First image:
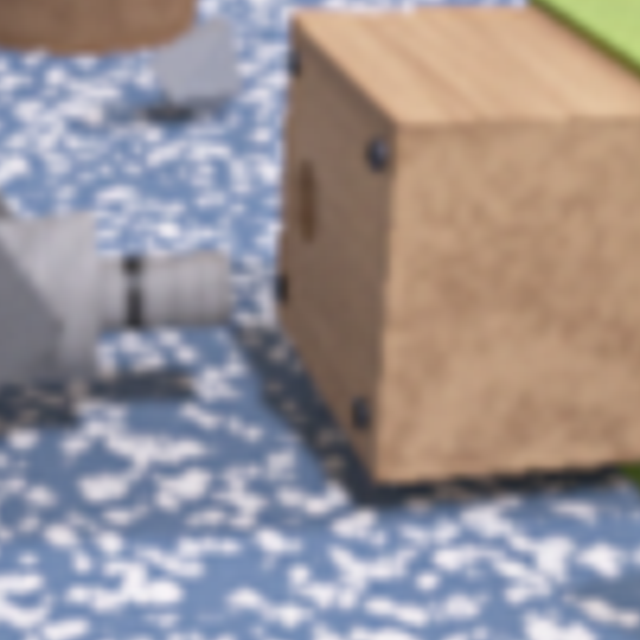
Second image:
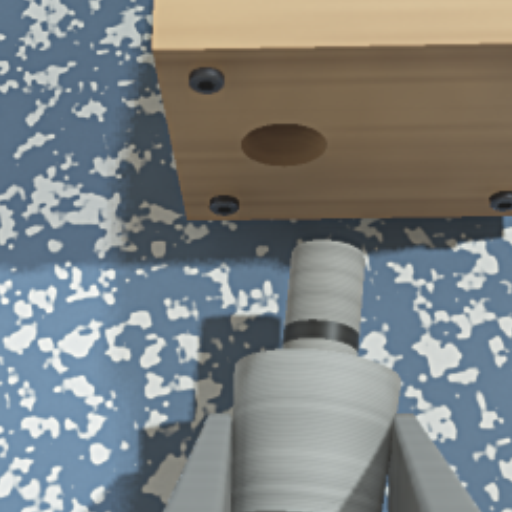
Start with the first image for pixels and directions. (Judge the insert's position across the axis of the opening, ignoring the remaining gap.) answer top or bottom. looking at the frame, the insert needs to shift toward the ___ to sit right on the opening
top
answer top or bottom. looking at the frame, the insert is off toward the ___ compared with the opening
bottom
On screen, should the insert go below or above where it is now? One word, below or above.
above
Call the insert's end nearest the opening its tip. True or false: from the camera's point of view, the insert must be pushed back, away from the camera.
True
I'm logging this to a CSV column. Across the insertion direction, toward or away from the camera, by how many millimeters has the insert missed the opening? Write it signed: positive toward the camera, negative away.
2
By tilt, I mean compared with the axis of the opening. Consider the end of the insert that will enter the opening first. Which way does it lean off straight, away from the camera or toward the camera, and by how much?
Toward the camera, 6°
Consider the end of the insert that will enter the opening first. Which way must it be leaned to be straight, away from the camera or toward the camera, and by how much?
Away from the camera, 6°
